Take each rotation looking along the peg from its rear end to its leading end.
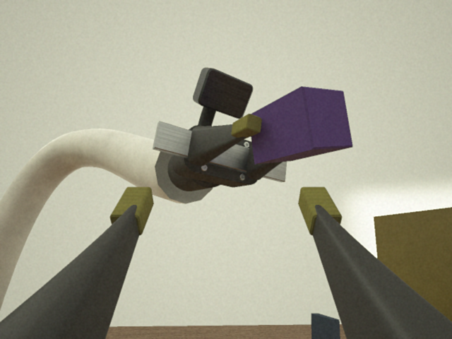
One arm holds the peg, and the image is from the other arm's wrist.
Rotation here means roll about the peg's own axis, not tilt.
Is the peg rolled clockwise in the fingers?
yes
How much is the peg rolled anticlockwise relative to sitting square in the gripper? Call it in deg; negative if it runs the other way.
-17
